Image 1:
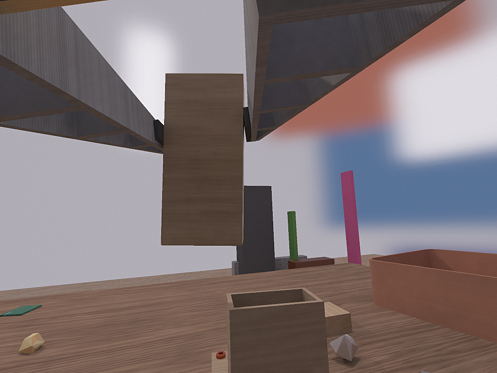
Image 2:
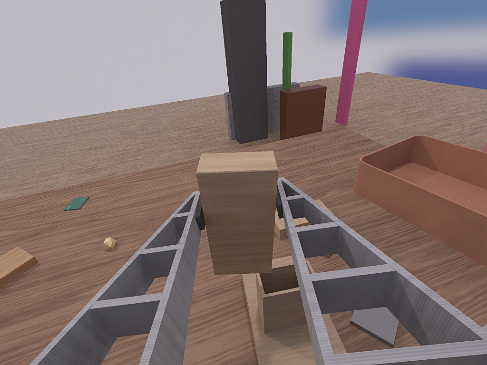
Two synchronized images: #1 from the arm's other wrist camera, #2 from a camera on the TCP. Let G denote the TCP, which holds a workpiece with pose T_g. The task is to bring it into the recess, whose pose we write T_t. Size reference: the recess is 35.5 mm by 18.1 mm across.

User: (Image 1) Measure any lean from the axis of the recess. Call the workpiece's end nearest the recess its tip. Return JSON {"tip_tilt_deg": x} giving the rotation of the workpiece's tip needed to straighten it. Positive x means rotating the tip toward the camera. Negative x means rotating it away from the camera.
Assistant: {"tip_tilt_deg": 4}
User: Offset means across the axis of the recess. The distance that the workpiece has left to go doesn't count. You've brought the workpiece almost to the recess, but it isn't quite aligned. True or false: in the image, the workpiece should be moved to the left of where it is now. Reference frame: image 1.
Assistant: False
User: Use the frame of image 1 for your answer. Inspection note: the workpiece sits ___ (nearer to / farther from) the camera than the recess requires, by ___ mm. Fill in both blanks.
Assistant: Nearer to, 4.7 mm
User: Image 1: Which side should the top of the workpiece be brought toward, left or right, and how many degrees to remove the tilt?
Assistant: Left, 2°
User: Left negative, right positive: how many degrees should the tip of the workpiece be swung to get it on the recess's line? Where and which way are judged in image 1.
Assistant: 2°
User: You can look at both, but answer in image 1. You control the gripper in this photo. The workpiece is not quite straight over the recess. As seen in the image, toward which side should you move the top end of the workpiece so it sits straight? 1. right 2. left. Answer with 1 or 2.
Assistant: 2
